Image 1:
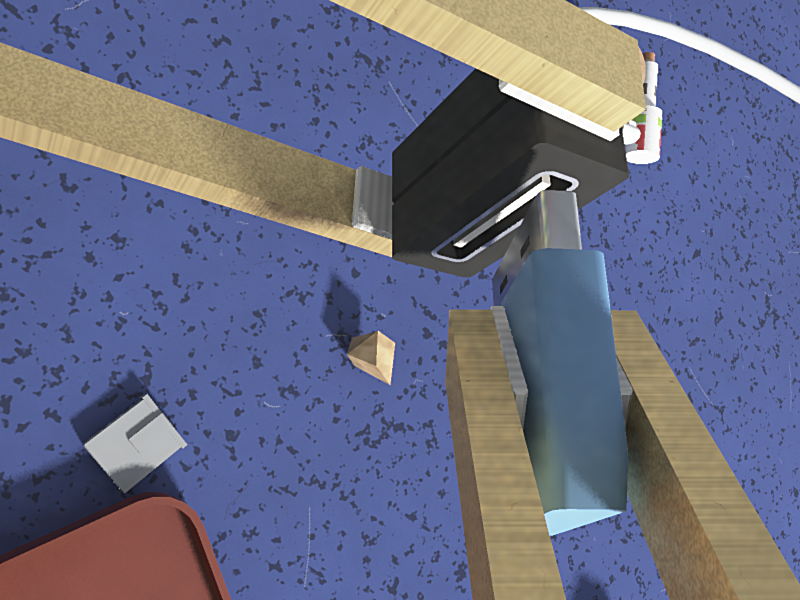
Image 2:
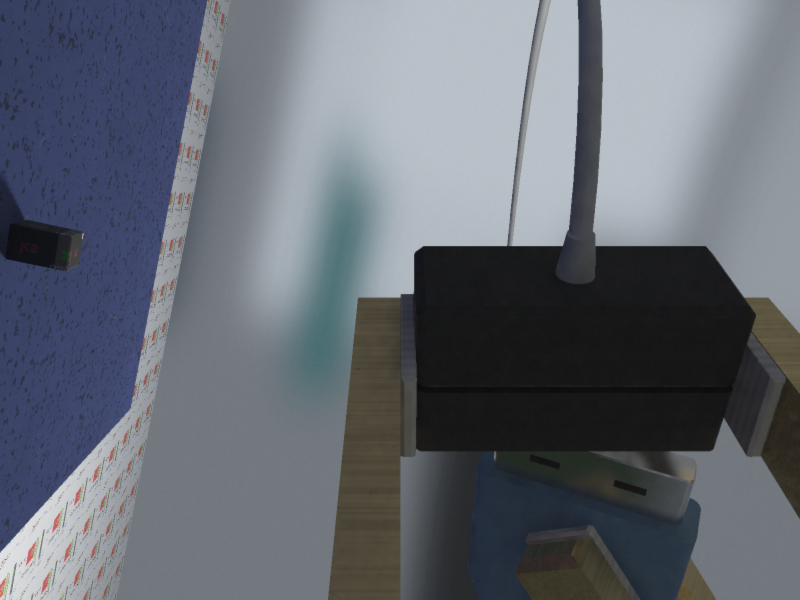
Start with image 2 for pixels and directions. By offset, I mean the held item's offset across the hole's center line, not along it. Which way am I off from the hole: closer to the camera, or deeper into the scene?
Deeper into the scene.
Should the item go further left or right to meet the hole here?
left
